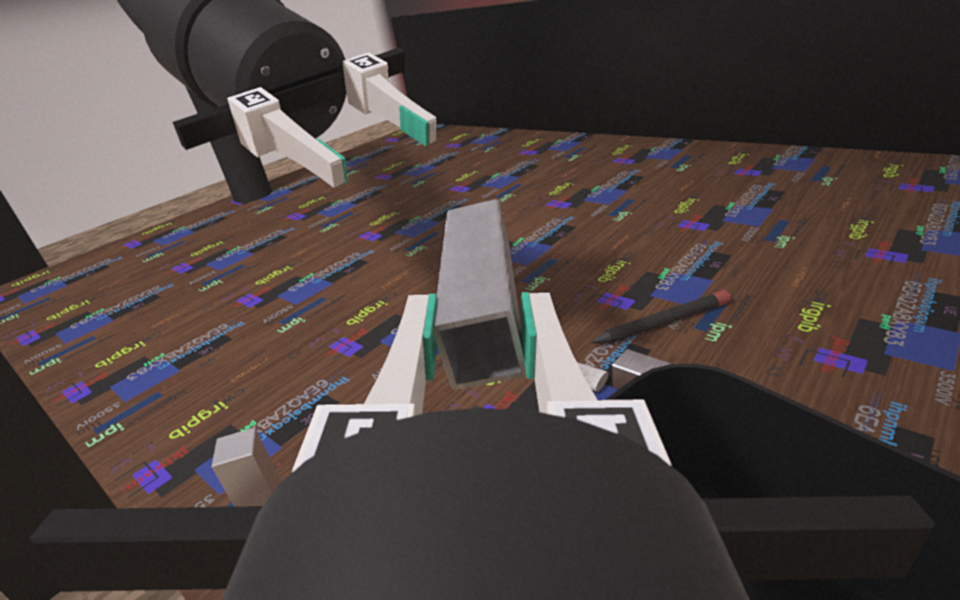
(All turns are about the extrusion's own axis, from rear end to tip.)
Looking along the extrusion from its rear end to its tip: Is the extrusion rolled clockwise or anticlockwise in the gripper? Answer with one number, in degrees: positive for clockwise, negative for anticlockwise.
-13
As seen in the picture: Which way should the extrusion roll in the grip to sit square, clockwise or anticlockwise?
Clockwise
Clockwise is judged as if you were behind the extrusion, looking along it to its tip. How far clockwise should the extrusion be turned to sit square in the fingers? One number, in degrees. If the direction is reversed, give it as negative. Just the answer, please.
13
